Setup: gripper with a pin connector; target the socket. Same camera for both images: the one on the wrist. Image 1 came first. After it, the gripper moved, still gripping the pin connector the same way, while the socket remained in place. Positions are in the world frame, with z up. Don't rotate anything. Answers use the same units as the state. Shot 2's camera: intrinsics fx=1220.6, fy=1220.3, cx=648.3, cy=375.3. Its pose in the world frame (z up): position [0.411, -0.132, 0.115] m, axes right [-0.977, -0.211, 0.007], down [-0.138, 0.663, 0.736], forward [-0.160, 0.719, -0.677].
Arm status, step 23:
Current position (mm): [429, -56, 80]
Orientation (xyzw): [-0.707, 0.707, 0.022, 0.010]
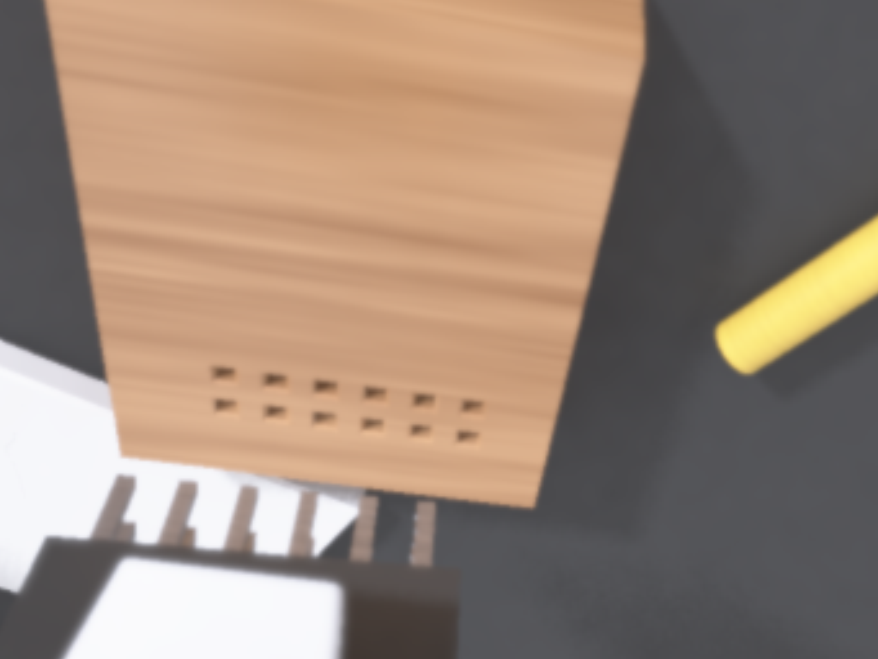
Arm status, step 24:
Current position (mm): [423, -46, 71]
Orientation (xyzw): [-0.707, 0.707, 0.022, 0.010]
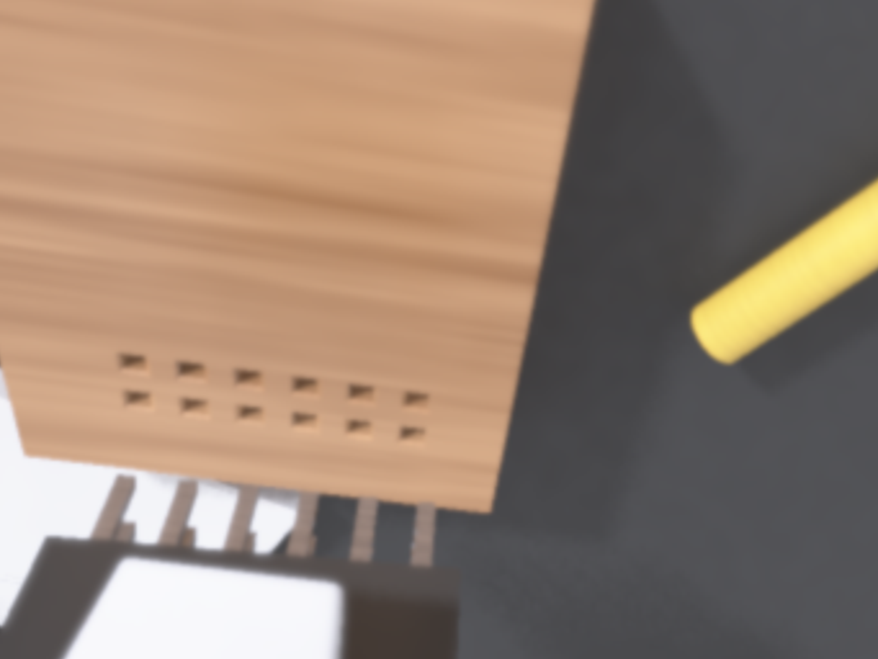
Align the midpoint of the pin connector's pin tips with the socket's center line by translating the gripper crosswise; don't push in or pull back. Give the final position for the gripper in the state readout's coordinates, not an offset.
[425, -48, 71]
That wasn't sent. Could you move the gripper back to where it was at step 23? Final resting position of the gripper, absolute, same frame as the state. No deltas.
[429, -56, 80]
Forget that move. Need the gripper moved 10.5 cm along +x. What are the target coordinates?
[528, -46, 71]
